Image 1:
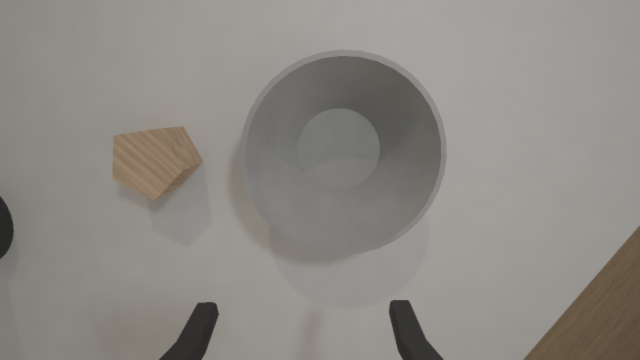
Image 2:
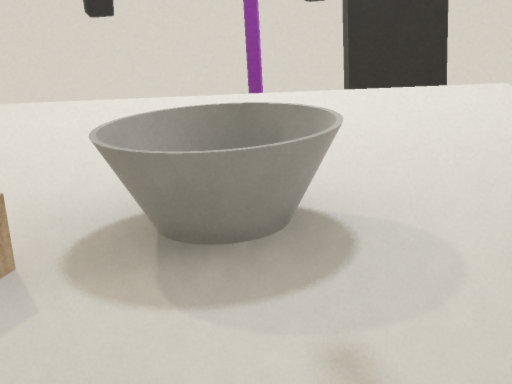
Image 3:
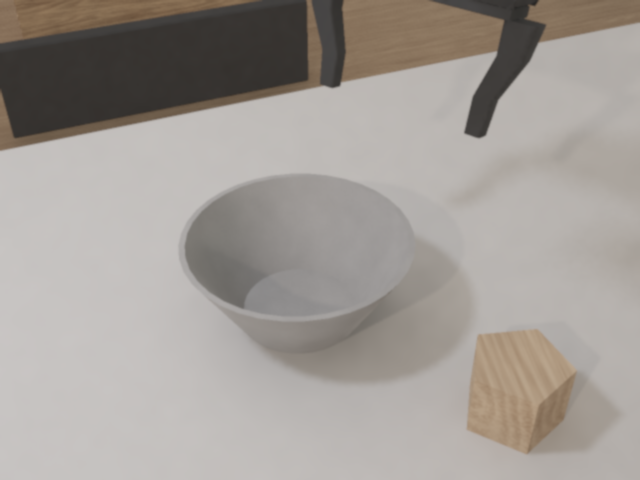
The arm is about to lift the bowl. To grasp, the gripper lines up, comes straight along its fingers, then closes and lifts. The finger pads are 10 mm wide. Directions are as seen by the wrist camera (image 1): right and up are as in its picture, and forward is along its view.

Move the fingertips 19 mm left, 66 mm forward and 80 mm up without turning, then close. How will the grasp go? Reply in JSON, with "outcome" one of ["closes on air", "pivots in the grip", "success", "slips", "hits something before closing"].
{"outcome": "pivots in the grip"}
